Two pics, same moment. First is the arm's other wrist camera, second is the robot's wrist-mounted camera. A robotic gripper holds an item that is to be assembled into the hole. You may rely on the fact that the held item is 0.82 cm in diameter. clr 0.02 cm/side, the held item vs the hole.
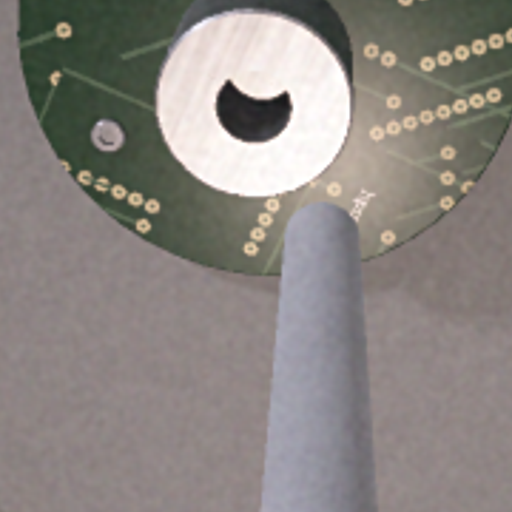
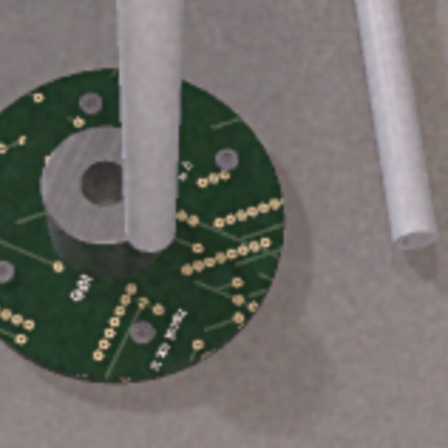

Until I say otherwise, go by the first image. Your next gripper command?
Swing the item's tail end 5° away from the viewer, pivoting on its tip. Shift the item 9.0 mm to the left and 11.3 mm toward the viewer. Then slide it straight in.
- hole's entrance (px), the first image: (253,107)
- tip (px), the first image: (322,237)
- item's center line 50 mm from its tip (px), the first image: (319,482)
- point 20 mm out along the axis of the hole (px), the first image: (240,177)
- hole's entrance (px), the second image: (105,183)
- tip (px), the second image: (150,229)
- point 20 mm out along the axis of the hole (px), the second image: (99,125)
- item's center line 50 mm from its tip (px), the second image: (150,34)
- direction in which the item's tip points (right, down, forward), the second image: [0.00, 0.33, 0.94]
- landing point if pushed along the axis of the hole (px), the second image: (150,248)
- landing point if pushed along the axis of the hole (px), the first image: (323,208)
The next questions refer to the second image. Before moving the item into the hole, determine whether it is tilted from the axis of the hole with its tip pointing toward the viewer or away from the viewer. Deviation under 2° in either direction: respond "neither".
toward
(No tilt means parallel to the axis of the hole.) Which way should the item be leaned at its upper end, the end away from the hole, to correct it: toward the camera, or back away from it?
Toward the camera
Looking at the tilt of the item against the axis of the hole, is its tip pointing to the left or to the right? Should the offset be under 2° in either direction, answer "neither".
neither
